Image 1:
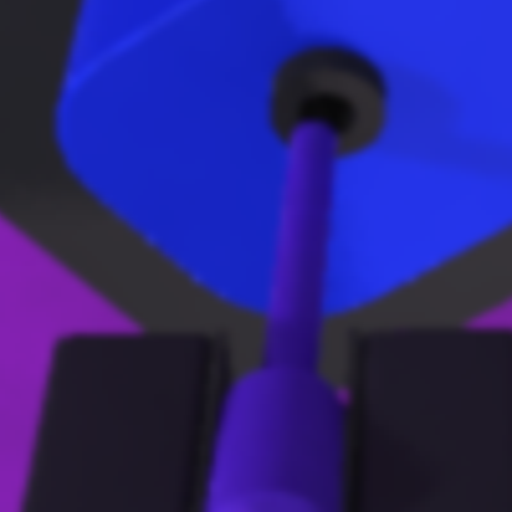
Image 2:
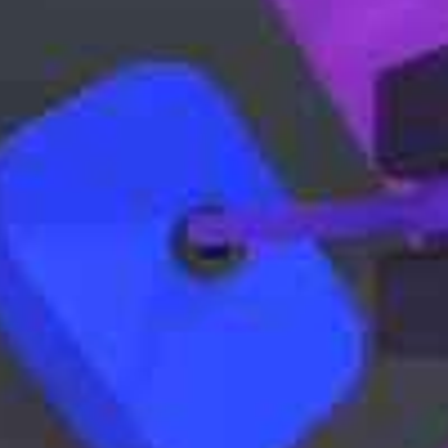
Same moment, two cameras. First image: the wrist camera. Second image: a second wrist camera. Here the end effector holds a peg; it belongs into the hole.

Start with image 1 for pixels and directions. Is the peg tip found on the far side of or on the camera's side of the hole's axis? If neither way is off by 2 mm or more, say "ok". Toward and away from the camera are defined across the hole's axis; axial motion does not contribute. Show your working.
Image 1: tip at [314, 142], hole at [327, 115]
Image 2: tip at [199, 231], hole at [214, 242]
Let g be the gap along the axis, d the offset away from image 1's camera, and s the offset to the right in image 1
s ≈ -1.0 mm
In image 1 it looks 2.6 mm out along the axis: 0.66 g + 0.76 d = 2.6
In image 2 it looks -1.8 mm out along the axis: 0.42 g - 0.85 d - 0.32 s = -1.8
Solving: g = 0.7 mm, d = 2.8 mm
=> far side
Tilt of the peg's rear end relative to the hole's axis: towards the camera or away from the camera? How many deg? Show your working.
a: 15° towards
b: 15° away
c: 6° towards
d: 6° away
If it were straight, the peg would be seen about 42° from end-on
It's seen about 27° from end-on
Its rear end leans 42 - 27 = 15° towards the camera, so its tip points away from the camera
=> a
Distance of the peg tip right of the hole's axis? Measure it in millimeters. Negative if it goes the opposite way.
-1.0
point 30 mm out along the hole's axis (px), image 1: [308, 357]
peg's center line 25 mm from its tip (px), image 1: [299, 279]
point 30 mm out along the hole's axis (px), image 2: [314, 221]
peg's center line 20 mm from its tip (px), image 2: [294, 223]
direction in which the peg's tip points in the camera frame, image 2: [-0.74, -0.04, 0.67]
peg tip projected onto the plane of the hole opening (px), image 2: [197, 231]
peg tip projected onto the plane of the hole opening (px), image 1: [314, 137]
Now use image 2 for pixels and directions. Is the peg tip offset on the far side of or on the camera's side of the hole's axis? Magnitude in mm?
2.3 mm to the camera's side
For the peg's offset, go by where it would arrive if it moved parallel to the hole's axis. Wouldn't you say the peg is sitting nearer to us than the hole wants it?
Yes
